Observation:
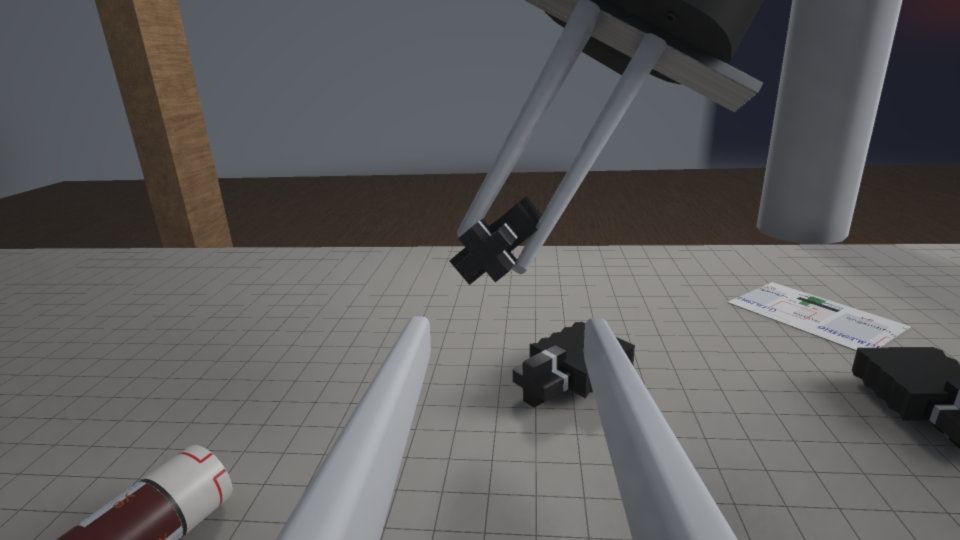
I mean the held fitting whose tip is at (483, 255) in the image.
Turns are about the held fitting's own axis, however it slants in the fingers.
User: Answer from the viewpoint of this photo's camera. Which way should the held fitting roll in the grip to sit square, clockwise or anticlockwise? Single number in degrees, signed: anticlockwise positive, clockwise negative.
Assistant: 21

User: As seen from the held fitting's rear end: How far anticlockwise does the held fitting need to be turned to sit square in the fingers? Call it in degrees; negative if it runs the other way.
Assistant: -21

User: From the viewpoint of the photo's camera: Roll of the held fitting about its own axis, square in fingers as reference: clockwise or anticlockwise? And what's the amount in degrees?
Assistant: 21° clockwise

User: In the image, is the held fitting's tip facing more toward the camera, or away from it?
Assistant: toward
